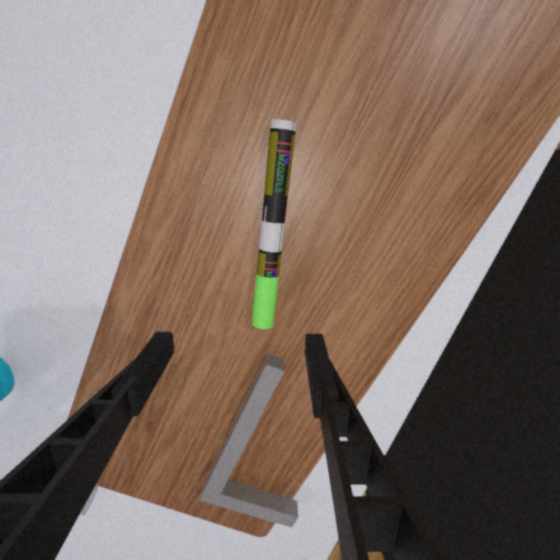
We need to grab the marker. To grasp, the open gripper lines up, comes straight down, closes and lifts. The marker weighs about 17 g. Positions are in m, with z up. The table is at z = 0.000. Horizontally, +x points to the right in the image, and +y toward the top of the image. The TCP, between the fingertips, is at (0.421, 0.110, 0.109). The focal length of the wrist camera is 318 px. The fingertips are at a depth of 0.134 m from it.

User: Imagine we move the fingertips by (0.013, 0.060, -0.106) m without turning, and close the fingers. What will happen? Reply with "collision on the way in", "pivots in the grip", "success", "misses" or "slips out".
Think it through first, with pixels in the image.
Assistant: Open fingertips: (232, 182) and (314, 183)
Their height above the table: 0.002 m
Way in: clear.
The fingers overlap it by 0.014 m from their tips.
Width at the pads: 0.015 m
Once gripped, the pads press on it head-on.
Weight: about 17 g
Center of mass: (271, 233), 0.034 m horizontally from the middle of where it's gripped
The pads can hold that.
Answer: success

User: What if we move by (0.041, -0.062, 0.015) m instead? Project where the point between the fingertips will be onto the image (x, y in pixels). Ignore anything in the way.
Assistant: (334, 484)

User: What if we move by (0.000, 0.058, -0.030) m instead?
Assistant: (241, 195)

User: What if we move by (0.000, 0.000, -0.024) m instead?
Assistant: (245, 317)

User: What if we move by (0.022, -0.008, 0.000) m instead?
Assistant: (291, 360)

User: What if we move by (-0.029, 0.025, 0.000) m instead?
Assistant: (162, 287)

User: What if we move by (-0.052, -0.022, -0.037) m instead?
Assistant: (154, 343)

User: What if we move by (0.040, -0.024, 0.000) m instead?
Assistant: (330, 390)
